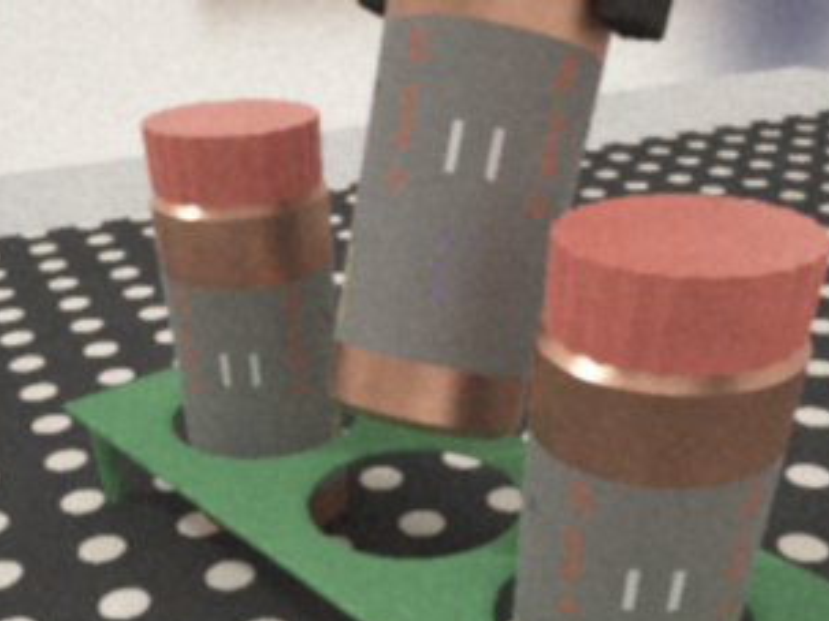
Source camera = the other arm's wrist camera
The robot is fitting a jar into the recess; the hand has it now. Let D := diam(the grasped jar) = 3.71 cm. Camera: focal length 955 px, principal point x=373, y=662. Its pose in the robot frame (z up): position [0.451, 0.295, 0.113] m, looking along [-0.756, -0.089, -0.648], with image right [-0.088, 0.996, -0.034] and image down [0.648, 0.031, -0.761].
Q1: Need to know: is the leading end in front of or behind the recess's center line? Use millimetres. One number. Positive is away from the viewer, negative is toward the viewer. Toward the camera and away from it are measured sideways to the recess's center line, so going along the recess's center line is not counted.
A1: -3.0

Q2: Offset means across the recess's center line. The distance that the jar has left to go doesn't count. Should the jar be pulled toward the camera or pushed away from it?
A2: pushed

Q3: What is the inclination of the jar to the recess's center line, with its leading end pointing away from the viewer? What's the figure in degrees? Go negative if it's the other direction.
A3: -17.8

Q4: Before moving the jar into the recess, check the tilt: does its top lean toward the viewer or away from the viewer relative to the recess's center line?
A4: Away

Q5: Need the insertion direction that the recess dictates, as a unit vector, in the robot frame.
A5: [0.00, 0.00, -1.00]

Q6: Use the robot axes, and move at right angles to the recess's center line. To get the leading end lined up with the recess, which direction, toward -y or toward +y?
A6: -y

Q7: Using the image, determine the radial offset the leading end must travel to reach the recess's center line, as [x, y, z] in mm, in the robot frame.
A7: [-2.9, -1.5, 0.0]

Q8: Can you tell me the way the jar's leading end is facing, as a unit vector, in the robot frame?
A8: [0.31, -0.18, -0.93]

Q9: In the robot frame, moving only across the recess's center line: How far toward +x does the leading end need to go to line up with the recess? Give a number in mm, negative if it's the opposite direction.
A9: -2.9

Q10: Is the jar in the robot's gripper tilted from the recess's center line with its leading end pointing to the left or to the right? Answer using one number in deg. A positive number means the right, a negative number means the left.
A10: -11.5

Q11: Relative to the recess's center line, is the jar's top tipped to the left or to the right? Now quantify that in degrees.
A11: 11.5° right
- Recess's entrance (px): x=414, y=495
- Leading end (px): x=420, y=417
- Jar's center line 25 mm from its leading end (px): x=448, y=278
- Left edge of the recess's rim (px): x=306, y=496
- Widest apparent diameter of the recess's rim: 216 px
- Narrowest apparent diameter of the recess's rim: 112 px
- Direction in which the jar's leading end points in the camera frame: [-0.18, 0.90, 0.39]
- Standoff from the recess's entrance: 18.6 mm
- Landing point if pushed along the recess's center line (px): x=420, y=502
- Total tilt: 21.1°
